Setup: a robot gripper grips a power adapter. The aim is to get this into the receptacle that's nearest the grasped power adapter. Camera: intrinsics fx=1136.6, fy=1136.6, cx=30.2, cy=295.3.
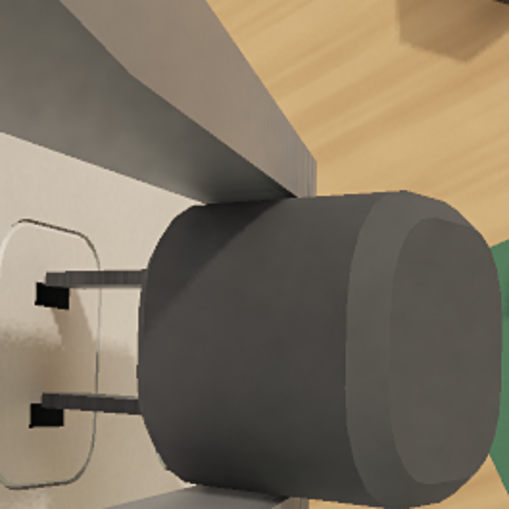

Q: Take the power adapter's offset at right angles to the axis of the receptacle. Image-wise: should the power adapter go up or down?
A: Down

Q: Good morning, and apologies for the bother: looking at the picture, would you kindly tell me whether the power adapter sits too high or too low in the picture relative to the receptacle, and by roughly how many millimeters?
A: Too high, by 1.7 mm

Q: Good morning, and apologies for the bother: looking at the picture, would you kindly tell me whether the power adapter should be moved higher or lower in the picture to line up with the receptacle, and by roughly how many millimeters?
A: Lower, by 1.7 mm

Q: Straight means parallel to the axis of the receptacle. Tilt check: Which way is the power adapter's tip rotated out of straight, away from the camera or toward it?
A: The tip is rotated 11° away from the camera.

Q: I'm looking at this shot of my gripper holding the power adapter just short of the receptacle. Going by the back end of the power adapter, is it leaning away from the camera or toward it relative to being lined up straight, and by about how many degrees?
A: Toward the camera, 11°

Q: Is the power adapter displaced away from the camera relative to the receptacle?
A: Yes

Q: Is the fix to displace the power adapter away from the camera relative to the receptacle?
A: No
